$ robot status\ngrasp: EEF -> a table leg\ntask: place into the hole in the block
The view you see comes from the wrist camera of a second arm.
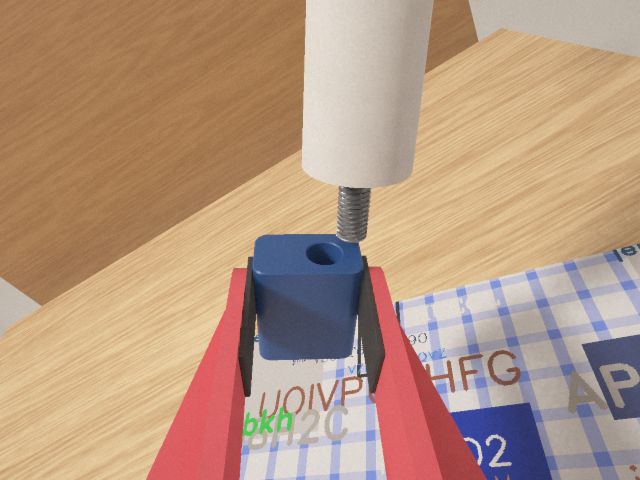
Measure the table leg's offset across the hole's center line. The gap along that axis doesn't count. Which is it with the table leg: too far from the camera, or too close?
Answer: Too far from the camera, 7.1 mm.

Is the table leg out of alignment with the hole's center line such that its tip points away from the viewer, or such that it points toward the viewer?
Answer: Toward

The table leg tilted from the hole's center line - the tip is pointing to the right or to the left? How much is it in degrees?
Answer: Right, 1 degree

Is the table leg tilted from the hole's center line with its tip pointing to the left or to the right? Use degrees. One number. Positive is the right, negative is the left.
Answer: 1
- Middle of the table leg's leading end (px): (351, 235)
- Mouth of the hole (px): (324, 252)
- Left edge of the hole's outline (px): (306, 251)
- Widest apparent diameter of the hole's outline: 36 px
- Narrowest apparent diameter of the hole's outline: 22 px
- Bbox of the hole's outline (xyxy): [306, 242, 342, 264]
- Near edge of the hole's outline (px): (323, 264)
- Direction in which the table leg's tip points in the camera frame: [-0.02, 0.85, 0.52]
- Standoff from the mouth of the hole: 2.2 mm
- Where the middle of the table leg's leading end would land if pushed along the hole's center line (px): (350, 241)
